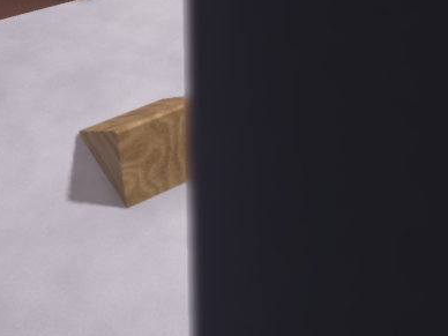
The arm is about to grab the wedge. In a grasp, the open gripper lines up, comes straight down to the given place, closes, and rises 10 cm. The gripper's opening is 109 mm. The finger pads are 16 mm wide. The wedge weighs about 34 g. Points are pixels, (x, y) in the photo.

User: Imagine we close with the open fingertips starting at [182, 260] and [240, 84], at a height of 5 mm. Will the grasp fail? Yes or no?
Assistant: Yes
